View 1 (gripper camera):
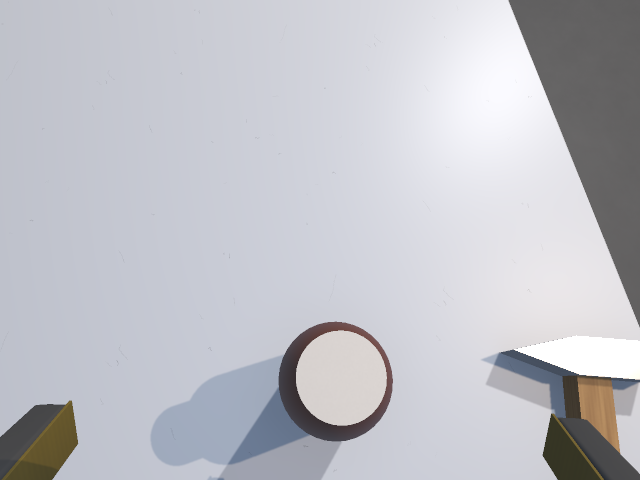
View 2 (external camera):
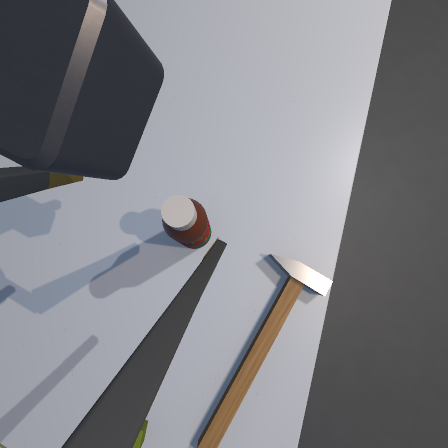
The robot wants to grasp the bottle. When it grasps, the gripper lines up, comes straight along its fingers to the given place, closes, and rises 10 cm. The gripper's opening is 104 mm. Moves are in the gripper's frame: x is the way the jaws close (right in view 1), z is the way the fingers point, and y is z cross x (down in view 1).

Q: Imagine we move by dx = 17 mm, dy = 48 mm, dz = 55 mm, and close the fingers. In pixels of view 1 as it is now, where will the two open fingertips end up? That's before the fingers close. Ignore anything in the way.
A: (216, 434) and (499, 441)

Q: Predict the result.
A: A finger catches its edge, and pushes it aside.

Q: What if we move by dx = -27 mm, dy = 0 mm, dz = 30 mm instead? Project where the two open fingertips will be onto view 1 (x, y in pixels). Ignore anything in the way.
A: (34, 348) and (400, 358)

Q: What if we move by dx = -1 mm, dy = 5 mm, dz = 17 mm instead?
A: (109, 395) and (508, 406)

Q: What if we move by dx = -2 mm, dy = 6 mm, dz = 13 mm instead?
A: (97, 408) and (510, 419)

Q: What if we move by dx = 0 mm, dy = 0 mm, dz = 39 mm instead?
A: (142, 336) and (485, 345)

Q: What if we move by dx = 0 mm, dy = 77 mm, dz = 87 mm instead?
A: (197, 435) and (425, 441)

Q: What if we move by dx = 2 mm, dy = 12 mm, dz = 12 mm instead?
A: (115, 429) and (524, 440)

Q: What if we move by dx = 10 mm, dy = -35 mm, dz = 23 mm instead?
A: (146, 242) and (566, 254)
